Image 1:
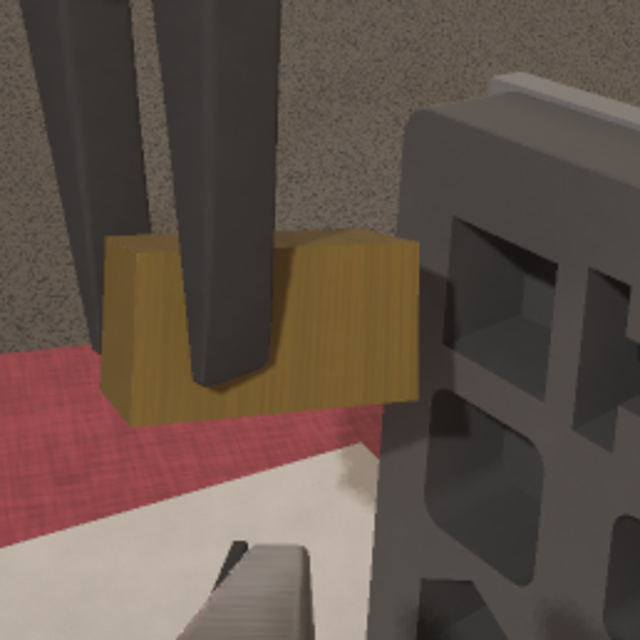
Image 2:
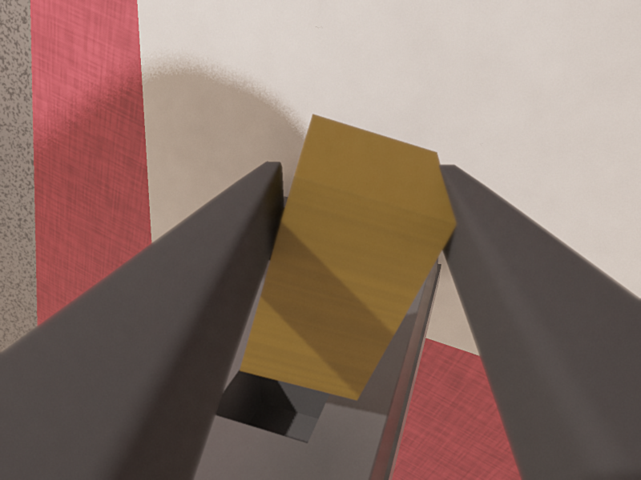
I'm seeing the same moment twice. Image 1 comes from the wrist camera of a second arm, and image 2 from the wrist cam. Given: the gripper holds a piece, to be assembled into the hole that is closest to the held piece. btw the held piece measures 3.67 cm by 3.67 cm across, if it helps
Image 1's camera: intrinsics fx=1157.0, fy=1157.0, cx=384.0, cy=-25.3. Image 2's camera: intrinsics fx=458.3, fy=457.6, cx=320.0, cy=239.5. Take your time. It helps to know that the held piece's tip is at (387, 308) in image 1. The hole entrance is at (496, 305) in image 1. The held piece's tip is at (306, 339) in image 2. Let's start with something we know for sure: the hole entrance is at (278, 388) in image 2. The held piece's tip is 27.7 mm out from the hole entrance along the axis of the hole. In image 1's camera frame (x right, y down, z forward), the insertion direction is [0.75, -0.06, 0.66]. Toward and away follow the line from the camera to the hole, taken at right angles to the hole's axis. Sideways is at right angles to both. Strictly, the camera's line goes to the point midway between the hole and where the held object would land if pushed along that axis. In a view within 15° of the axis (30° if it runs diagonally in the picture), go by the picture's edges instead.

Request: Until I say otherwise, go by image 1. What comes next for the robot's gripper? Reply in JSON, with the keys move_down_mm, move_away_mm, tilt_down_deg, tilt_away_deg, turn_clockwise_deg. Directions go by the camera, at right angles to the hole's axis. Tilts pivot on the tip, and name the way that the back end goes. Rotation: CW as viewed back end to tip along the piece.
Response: {"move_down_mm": 8.1, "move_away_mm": -9.1, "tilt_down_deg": 13, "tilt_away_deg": -14, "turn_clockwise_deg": 16}

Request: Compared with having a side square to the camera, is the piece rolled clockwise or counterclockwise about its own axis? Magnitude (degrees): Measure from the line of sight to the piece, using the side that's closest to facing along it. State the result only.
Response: clockwise, 10 degrees
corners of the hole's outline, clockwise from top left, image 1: (452, 215), (558, 263), (544, 403), (442, 343)
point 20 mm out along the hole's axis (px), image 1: (442, 325)
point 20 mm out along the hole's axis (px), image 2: (276, 346)
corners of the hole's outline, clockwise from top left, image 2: (256, 345), (341, 366), (307, 443), (207, 413)
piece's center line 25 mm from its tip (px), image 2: (327, 286)
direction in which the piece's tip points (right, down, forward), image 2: [-0.27, 0.77, 0.58]
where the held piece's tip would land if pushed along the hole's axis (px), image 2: (307, 400)
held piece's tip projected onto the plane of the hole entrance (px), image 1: (464, 283)
